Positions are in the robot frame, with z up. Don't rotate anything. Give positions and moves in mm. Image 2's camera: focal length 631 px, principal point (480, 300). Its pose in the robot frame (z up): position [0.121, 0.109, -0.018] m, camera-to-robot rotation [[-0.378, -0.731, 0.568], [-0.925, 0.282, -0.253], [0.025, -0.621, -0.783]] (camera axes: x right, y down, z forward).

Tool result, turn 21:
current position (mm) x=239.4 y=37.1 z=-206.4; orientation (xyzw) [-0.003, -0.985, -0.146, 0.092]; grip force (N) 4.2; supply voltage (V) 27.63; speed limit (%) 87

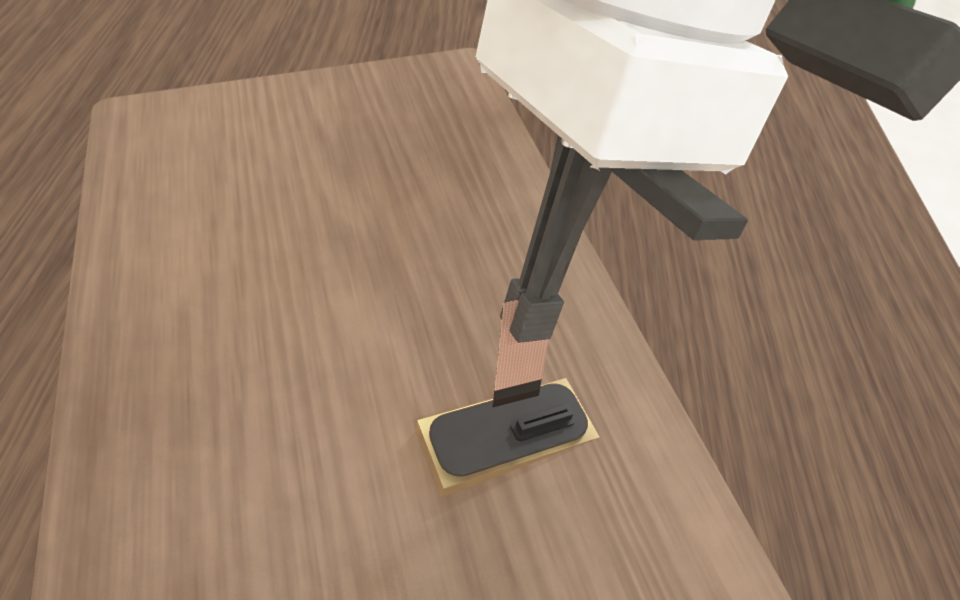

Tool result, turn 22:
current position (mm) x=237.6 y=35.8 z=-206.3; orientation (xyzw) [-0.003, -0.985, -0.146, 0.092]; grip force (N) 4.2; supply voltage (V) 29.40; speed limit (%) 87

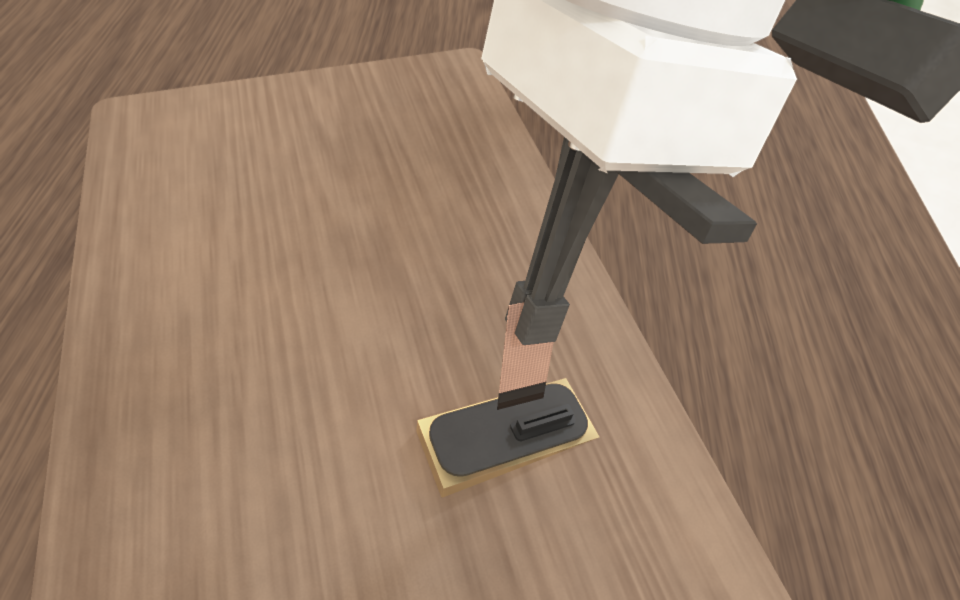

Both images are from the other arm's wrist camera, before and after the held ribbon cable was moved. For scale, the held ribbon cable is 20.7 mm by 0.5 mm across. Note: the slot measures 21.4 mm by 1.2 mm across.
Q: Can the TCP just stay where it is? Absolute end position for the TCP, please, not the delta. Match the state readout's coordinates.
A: x=237.6 y=35.8 z=-206.3
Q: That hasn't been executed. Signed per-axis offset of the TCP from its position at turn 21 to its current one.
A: x=-1.8 y=-1.3 z=0.1
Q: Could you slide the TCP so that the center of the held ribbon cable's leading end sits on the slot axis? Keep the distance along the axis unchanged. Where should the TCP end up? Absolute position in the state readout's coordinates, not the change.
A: x=236.9 y=20.1 z=-208.2
